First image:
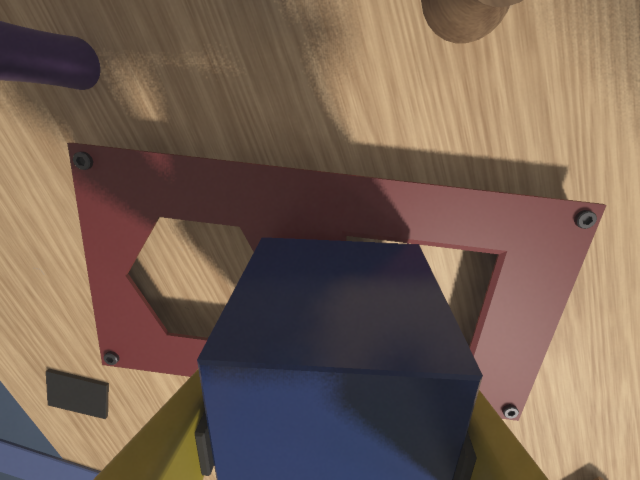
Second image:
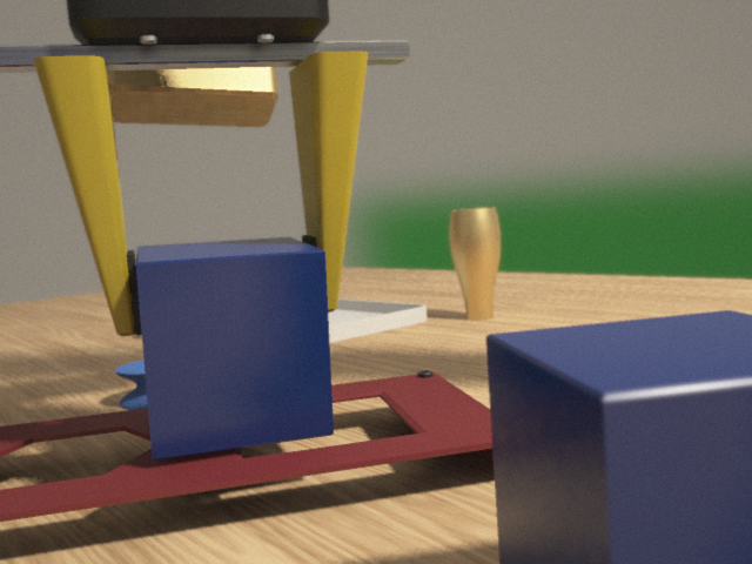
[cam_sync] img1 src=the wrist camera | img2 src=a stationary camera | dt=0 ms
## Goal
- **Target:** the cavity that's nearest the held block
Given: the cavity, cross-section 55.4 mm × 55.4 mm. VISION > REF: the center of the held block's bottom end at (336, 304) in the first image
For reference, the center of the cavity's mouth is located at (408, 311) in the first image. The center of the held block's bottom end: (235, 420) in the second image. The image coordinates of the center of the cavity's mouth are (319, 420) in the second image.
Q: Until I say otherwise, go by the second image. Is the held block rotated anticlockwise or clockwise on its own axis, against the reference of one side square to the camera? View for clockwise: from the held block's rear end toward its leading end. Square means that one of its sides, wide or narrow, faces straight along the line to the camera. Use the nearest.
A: anticlockwise
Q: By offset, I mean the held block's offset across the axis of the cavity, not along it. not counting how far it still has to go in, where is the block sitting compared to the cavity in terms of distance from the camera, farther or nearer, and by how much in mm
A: nearer, 1.0 mm
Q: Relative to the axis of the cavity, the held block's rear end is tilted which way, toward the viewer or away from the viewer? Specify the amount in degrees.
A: 3° toward
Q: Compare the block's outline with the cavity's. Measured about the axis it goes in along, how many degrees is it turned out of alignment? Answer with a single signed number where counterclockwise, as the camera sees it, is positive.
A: +4 degrees
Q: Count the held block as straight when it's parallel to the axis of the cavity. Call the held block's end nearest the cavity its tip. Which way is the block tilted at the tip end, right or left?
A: Left
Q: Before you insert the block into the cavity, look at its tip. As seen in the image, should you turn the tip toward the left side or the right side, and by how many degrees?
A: The right side, 2 degrees
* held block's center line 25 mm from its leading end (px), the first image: (335, 352)
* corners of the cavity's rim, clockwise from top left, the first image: (346, 236), (500, 255), (462, 376), (330, 358)
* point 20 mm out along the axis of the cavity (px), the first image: (418, 345)
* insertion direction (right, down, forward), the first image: [0.07, -0.34, 0.94]
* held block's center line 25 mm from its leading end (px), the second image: (230, 348)
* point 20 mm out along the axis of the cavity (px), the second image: (314, 363)
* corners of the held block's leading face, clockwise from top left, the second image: (152, 407), (297, 390), (331, 435), (154, 460)
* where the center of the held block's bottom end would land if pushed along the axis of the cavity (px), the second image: (236, 430)
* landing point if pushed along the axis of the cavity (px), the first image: (336, 299)
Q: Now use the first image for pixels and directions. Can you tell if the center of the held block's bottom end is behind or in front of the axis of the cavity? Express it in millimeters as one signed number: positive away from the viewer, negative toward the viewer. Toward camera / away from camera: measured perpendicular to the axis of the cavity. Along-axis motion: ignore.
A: -8.1
